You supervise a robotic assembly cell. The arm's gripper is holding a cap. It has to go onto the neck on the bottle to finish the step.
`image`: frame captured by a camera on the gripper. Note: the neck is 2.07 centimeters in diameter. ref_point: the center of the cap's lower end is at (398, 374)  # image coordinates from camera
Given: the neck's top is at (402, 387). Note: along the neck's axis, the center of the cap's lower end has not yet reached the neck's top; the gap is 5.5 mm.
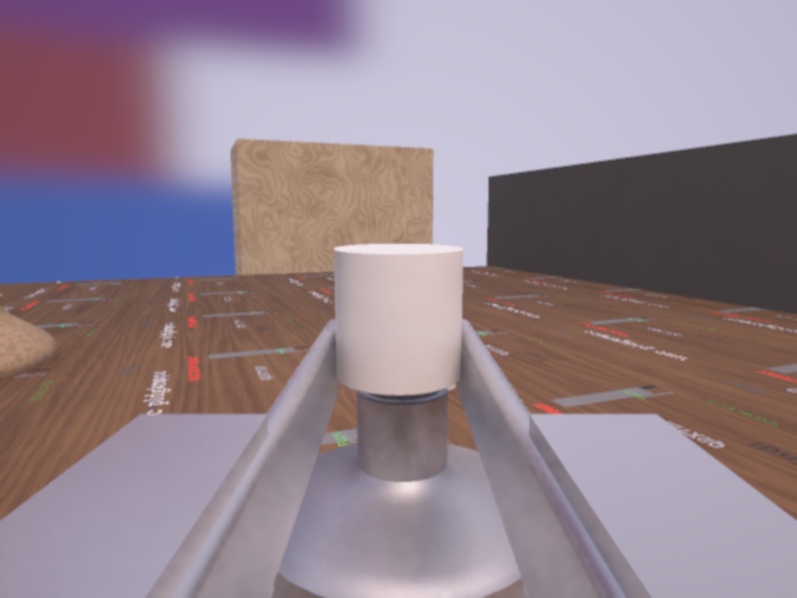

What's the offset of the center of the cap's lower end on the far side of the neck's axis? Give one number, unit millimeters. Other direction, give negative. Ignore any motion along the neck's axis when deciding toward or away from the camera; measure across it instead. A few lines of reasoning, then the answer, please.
Leading end at (398, 374), neck at (402, 387)
Gap along the axis ≈ 5.5 mm
Pushed straight on, it lands at (398, 399)
Its miss has a component of 12.2 px nearer to the camera
Scale that way ≈ 1.48 px/mm
Offset = 12.2 / 1.48 = 8.2 mm
Answer: -8.2

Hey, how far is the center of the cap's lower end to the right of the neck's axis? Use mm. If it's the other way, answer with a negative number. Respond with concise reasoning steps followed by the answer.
Leading end at (398, 374), neck at (402, 387)
Gap along the axis ≈ 5.5 mm
Pushed straight on, it lands at (398, 399)
Its miss has a component of 3.9 px to the left
Scale that way ≈ 4.57 px/mm
Offset = 3.9 / 4.57 = 0.9 mm
Answer: -0.9
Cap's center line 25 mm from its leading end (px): (398, 255)
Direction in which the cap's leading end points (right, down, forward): [0.00, 0.99, 0.17]
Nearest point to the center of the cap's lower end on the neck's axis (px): (402, 364)
